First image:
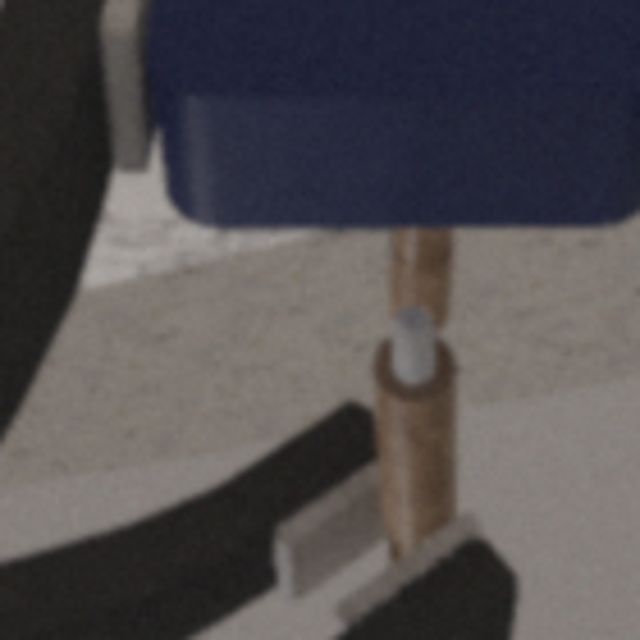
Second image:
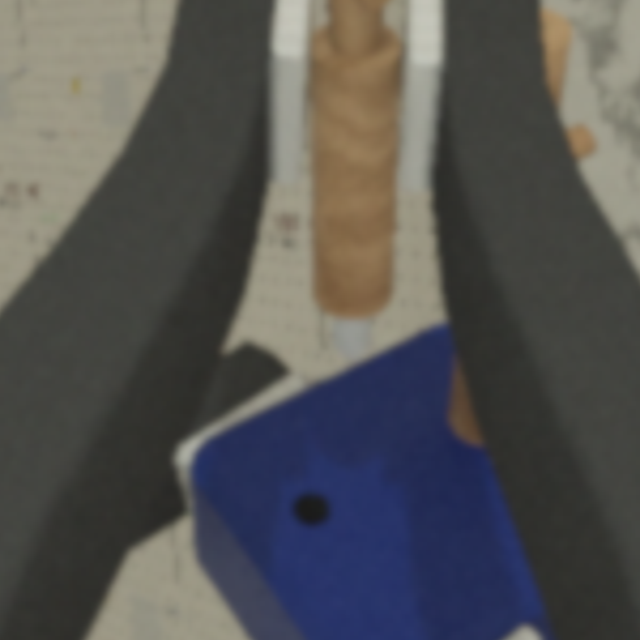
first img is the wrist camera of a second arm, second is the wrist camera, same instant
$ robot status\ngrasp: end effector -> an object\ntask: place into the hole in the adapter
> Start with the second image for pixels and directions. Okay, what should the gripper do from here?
Shift the object 3.1 mm left. Then slide it straight in.
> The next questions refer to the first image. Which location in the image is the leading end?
(412, 316)
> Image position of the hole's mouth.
(448, 158)
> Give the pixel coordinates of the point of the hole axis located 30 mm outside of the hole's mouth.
(435, 377)
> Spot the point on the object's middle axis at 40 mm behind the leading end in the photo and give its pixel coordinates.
(421, 540)
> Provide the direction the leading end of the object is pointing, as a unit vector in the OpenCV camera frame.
[-0.05, -0.69, -0.73]
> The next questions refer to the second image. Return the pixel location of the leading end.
(351, 350)
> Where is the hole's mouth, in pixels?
(311, 509)
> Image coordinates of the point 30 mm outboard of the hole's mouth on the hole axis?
(319, 304)
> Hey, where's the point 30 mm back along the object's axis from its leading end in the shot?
(354, 92)
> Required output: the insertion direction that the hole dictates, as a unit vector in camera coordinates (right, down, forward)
[-0.02, 0.79, 0.61]
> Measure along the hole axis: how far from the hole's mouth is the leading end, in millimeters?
24.4 mm
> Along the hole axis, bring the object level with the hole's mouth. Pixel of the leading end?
(342, 513)
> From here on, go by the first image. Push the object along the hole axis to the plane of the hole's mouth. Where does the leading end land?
(419, 133)
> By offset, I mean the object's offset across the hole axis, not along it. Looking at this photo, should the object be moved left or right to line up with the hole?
It should be moved right.
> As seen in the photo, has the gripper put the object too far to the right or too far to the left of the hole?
It has put it too far to the left.
